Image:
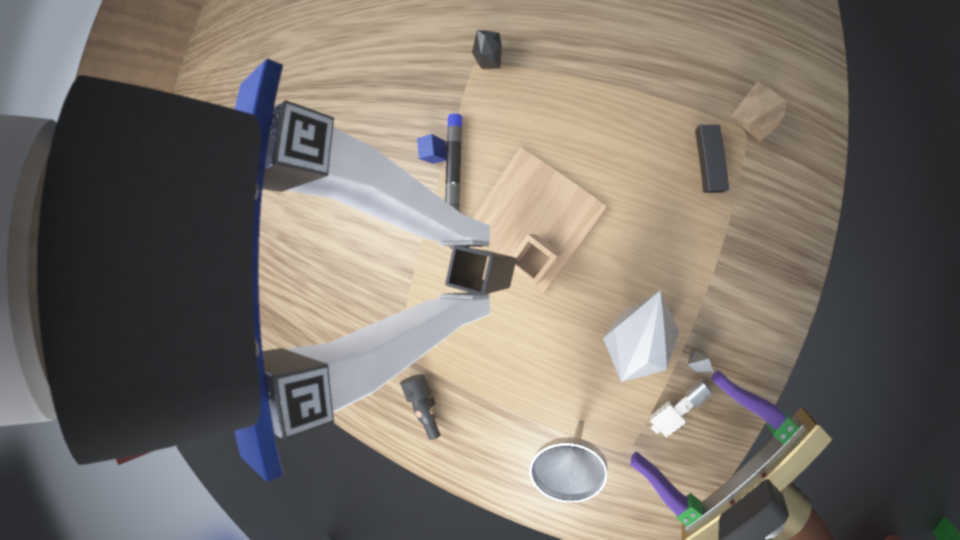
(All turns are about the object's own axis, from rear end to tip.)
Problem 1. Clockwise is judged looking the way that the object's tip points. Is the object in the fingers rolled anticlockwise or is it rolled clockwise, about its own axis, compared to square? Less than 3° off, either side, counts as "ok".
Clockwise

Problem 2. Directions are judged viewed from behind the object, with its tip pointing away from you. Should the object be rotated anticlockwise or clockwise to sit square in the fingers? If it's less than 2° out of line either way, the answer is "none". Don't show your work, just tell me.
Anticlockwise

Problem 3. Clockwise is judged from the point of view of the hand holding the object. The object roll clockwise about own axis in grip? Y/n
Yes

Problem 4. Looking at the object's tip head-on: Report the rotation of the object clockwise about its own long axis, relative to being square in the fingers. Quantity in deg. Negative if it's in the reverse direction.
-14
